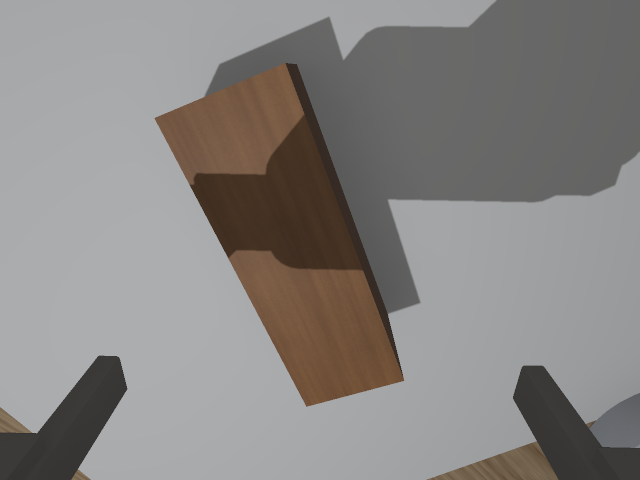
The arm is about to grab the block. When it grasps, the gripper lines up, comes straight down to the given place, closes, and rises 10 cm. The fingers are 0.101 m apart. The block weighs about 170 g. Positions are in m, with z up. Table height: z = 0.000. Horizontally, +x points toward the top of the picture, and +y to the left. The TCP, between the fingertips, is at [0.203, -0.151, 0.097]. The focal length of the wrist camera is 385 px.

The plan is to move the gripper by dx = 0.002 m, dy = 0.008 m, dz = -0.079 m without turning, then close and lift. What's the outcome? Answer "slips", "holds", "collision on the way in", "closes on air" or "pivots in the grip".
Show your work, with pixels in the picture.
Open fingertips: [190, 240] and [418, 244]
Their height above the table: 0.018 m
Way in: clear.
The fingers overlap it by 0.030 m from their tips.
Width at the pads: 0.052 m
Once gripped, the pads press on it about 15° from head-on.
Weight: about 170 g
Center of mass: [301, 241], 0.004 m horizontally from the middle of where it's gripped
The pads can hold that.
Answer: holds

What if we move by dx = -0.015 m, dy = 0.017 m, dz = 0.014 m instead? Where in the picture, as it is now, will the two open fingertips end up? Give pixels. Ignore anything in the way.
[36, 463] and [457, 473]

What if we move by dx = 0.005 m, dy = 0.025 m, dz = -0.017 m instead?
[63, 317] and [406, 325]

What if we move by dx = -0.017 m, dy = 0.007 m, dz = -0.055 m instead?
[179, 307] and [428, 313]
